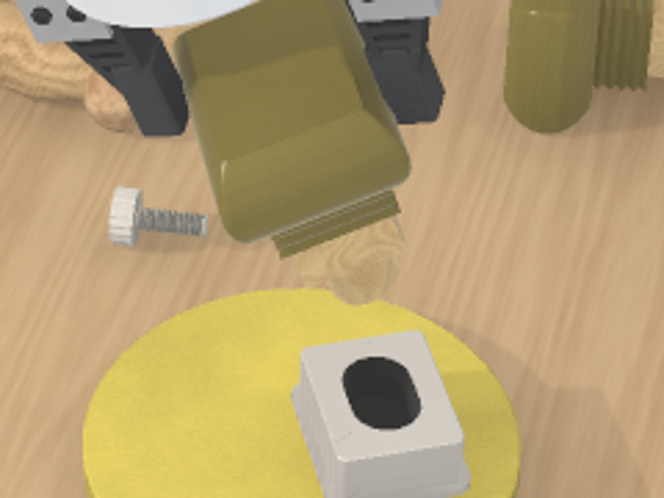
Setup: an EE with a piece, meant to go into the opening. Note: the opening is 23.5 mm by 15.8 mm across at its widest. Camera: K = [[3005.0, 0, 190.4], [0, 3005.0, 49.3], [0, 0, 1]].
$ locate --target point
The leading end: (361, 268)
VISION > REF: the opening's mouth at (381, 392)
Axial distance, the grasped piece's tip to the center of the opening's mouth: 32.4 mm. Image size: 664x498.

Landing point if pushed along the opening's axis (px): (357, 374)
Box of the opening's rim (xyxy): [341, 356, 421, 430]
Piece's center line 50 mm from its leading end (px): (290, 111)
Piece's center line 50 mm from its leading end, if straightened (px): (367, 90)
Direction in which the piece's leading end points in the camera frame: [0.33, 0.70, 0.63]

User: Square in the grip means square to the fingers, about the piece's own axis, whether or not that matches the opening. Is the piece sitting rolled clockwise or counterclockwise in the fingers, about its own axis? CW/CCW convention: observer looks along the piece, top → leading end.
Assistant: Counterclockwise

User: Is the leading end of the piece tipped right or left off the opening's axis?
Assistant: Right

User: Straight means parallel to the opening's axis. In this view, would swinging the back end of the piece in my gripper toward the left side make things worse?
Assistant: Yes

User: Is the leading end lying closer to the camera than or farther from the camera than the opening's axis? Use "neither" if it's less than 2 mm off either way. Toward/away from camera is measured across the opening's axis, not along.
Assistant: Farther

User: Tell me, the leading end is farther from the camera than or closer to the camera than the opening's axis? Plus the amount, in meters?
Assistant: Farther, 0.0056 m

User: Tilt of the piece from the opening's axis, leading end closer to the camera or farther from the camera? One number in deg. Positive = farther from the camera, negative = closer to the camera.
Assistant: 5.1
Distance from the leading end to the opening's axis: 0.0079 m
